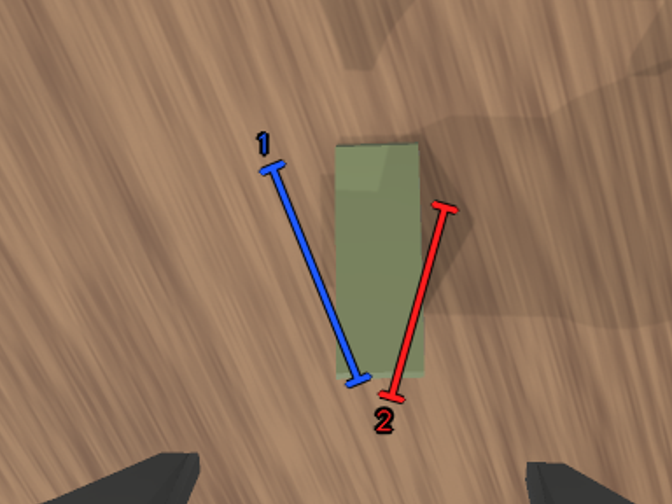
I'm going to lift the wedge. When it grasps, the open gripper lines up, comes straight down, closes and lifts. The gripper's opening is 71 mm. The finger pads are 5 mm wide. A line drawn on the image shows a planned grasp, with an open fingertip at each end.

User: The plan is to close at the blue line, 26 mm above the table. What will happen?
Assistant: It slips out as the fingers close.
